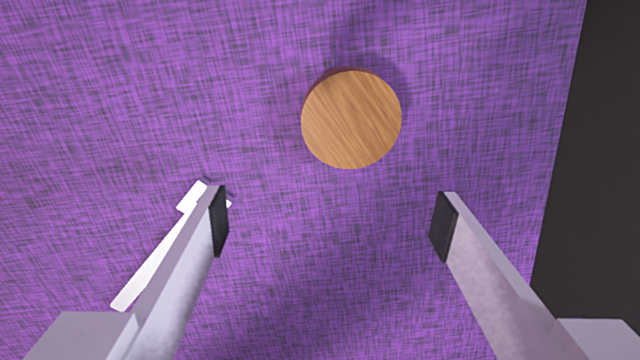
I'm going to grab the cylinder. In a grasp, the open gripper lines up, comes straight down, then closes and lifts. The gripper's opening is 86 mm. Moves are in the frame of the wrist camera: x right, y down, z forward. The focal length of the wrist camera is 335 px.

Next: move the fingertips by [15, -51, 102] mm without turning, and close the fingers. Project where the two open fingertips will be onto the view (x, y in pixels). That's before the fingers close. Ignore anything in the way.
[287, 125] and [405, 129]

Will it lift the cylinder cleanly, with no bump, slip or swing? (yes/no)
yes
